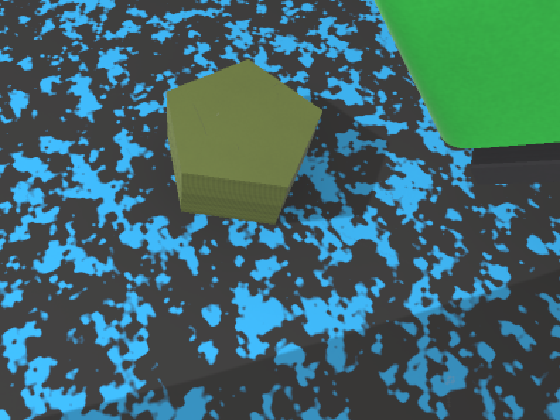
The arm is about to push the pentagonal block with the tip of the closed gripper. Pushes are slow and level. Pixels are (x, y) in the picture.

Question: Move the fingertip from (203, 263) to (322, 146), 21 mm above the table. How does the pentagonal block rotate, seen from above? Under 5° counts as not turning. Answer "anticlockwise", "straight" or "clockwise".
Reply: anticlockwise
